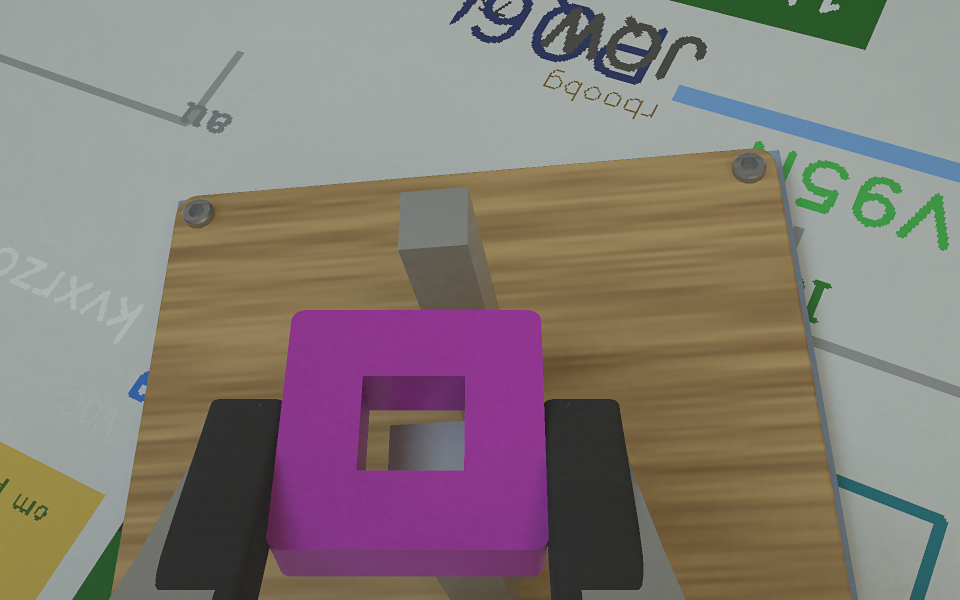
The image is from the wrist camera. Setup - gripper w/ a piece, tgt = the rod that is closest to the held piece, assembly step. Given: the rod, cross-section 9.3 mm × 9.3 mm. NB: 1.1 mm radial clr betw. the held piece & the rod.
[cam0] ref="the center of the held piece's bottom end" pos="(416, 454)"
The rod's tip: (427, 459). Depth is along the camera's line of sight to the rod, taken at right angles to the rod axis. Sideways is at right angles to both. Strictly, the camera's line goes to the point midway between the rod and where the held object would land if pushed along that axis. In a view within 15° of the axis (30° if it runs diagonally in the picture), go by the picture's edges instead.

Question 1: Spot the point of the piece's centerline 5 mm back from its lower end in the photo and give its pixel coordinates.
(413, 435)
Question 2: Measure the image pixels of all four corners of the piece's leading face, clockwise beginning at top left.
(302, 347), (538, 347), (545, 577), (277, 577)
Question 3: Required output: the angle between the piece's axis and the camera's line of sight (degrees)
25
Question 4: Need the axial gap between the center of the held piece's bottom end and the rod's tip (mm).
2.8
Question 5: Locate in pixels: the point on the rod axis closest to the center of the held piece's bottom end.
(422, 450)
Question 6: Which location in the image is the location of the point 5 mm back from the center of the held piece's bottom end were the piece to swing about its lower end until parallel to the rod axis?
(407, 438)
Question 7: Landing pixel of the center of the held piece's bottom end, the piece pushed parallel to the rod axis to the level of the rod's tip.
(420, 463)
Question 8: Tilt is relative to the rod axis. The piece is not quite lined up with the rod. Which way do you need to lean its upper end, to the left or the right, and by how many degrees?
To the left, 8°
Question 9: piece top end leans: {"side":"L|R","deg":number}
{"side":"R","deg":8}
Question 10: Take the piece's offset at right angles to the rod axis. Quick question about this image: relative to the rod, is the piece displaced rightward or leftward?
It's displaced leftward.
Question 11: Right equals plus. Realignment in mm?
0.9 mm
